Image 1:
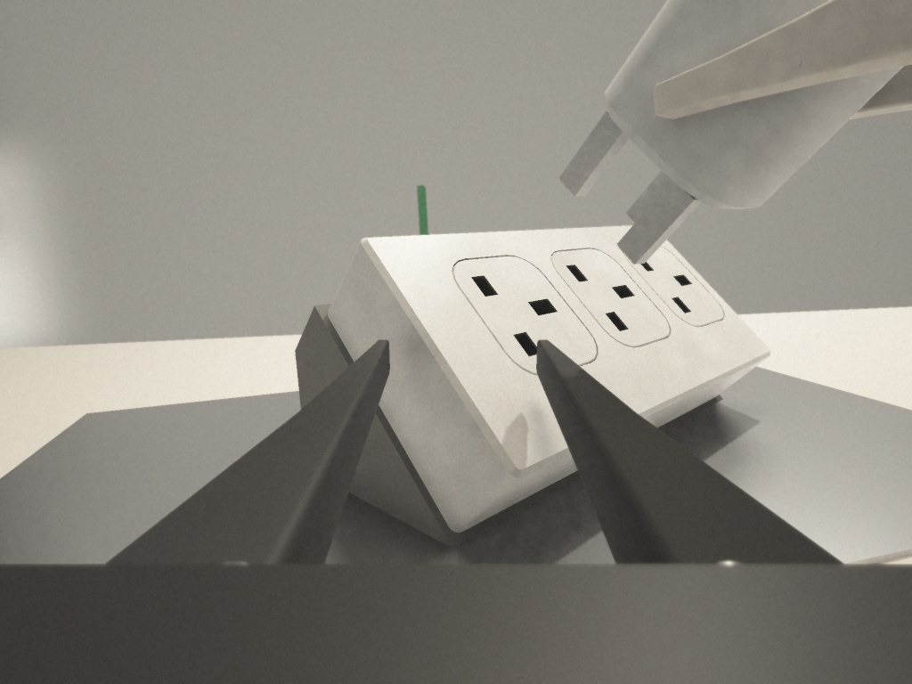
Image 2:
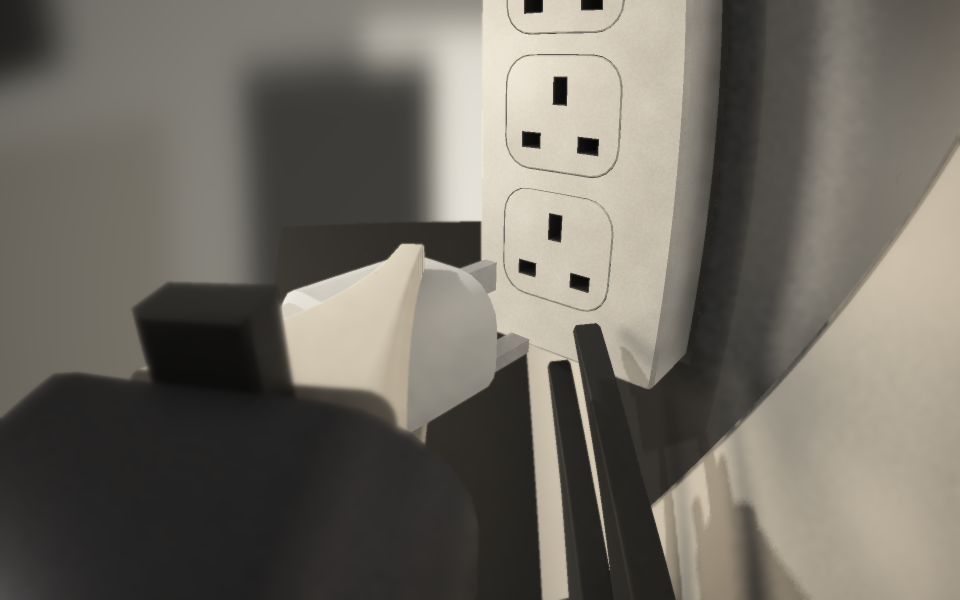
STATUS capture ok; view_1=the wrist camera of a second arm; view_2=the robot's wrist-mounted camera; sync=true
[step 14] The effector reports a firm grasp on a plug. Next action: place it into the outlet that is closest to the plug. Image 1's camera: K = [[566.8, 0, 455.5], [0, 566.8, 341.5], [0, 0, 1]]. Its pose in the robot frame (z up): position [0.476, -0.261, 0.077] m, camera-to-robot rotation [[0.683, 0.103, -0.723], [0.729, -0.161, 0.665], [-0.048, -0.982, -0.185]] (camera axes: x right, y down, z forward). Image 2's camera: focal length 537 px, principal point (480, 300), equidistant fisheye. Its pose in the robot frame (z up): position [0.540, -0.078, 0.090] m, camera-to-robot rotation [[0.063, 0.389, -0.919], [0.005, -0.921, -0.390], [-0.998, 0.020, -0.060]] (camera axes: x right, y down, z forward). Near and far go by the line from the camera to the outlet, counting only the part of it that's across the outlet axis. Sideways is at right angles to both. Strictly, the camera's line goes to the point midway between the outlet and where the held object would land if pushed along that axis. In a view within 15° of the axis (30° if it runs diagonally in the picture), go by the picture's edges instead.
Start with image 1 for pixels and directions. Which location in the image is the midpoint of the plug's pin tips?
(621, 220)

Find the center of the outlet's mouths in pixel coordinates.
(527, 310)

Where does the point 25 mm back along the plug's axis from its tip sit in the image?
(697, 130)

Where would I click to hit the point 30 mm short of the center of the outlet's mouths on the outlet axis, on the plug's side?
(588, 234)

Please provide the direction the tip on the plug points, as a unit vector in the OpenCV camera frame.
[-0.45, 0.62, 0.64]

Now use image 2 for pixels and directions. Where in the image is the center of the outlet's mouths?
(553, 249)

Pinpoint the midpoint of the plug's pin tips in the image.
(491, 299)

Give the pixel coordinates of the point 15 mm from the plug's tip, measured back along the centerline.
(454, 315)

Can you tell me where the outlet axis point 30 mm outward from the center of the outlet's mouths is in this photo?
(498, 271)

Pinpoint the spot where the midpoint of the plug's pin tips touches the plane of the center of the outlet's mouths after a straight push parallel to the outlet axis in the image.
(569, 264)

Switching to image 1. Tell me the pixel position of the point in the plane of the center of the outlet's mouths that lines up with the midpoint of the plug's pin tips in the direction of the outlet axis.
(530, 328)

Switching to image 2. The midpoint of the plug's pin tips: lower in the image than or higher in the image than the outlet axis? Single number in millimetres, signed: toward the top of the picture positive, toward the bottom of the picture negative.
-6.8

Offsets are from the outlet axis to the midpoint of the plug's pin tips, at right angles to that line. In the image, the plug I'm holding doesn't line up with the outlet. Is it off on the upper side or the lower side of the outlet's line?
lower

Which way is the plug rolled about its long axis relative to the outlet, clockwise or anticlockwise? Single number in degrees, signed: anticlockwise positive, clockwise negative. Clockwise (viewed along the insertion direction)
-0.7

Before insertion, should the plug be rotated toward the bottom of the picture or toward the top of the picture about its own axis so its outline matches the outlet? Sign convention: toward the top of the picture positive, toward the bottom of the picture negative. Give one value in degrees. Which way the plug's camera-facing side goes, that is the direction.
+0.7

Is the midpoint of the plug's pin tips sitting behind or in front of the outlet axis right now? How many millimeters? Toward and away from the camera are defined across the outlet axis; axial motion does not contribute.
In front, 3.4 mm

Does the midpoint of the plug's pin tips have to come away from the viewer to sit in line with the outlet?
Yes

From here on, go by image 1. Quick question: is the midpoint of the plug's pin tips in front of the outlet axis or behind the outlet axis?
In front
